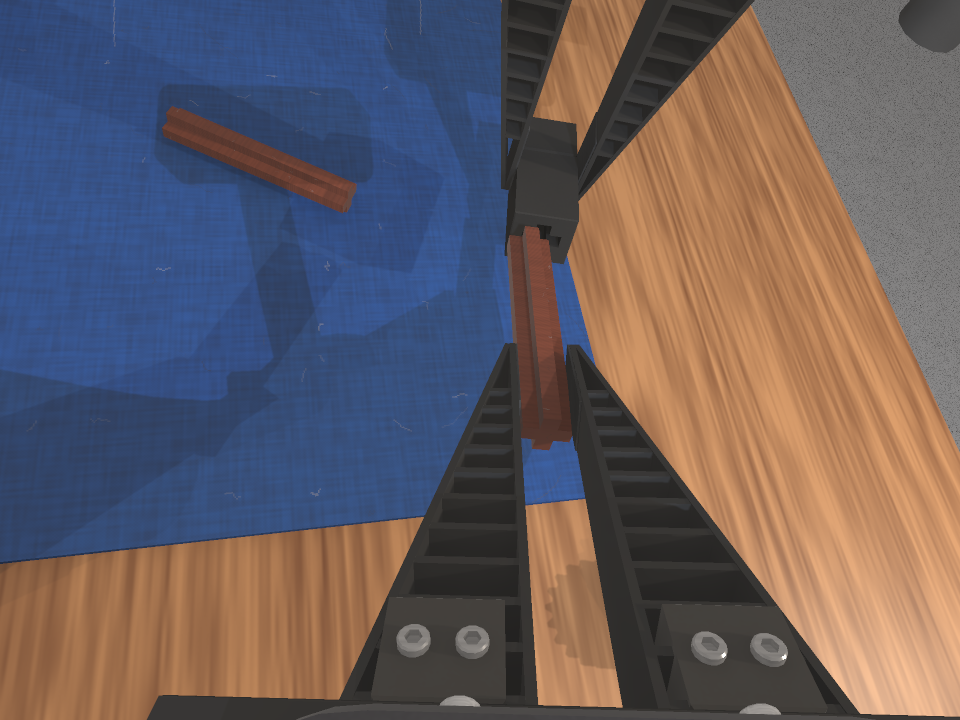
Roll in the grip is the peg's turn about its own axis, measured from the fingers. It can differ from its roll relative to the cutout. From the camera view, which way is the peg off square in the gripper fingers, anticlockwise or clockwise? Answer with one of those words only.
clockwise

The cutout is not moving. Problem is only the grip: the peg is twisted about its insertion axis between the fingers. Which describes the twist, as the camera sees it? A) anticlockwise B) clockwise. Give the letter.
B

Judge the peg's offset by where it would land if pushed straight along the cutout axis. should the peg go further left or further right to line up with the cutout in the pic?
further right

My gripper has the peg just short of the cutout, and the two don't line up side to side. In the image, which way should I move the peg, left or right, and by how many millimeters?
Right, 4.3 mm

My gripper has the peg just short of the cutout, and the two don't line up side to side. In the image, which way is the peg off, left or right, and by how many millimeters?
Left, 4.3 mm

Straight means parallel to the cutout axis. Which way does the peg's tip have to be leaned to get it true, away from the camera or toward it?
Toward

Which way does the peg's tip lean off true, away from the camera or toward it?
Away

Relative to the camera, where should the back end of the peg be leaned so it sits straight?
Away from the camera

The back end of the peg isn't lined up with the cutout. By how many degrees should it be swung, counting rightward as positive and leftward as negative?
-5°

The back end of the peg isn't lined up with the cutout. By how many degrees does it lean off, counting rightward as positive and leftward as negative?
+5°

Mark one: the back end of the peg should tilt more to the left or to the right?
left

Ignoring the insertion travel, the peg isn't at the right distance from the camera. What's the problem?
It's too close to the camera.
